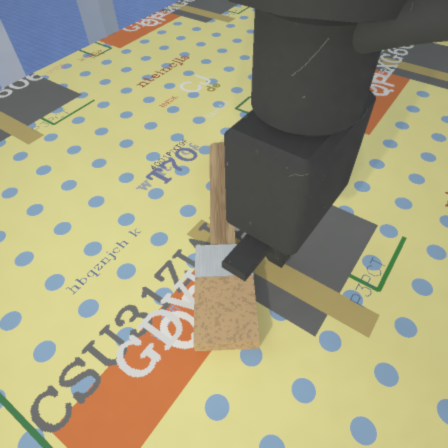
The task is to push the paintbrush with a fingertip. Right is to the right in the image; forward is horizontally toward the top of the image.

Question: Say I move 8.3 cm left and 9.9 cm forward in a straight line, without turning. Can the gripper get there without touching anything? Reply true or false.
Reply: false
